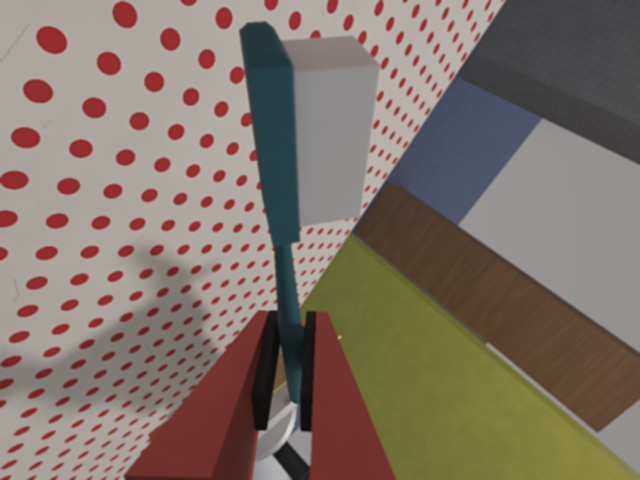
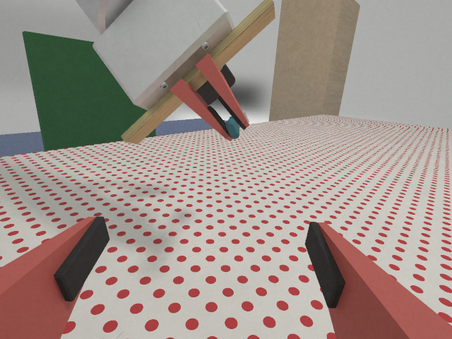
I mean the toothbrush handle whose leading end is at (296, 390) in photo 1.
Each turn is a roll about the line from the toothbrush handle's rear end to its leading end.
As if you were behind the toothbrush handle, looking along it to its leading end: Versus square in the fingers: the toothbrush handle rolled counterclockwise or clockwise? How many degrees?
15° counterclockwise
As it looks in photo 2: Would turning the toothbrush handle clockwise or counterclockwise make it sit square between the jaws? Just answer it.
Counterclockwise
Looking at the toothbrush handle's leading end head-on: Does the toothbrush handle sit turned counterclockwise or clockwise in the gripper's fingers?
Clockwise
